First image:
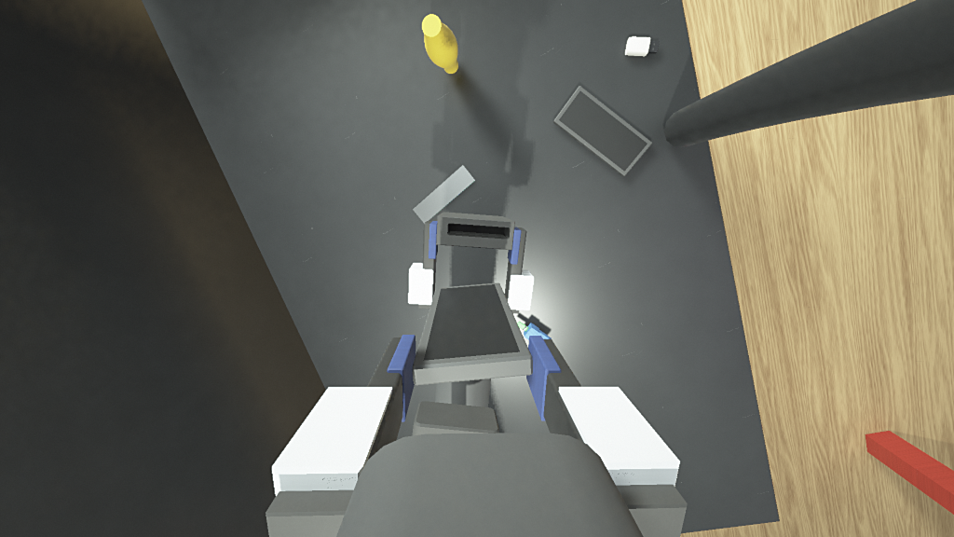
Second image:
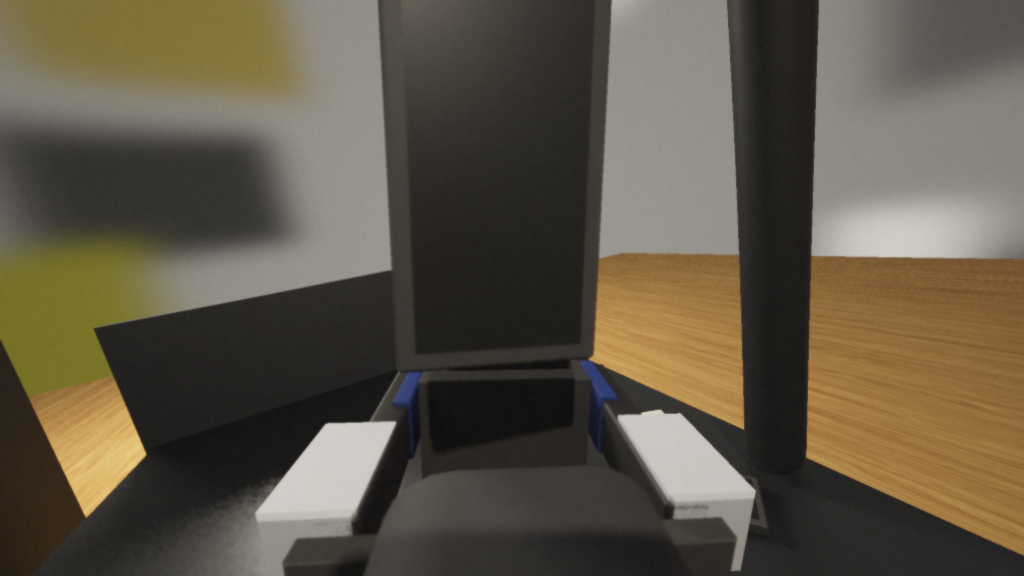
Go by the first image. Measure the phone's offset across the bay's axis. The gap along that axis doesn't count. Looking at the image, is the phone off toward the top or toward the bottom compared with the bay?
It's off toward the bottom of the image.
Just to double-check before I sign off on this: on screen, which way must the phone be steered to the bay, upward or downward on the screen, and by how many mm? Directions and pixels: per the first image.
Upward, 47 mm
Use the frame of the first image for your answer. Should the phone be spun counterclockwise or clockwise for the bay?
Clockwise
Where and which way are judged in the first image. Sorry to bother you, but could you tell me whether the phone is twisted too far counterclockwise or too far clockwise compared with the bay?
Counterclockwise
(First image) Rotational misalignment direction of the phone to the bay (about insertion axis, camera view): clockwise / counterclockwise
counterclockwise
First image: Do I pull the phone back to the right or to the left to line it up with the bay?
right
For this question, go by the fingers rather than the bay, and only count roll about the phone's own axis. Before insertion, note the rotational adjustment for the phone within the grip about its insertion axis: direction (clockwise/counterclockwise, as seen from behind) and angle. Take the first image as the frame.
Clockwise, 6°
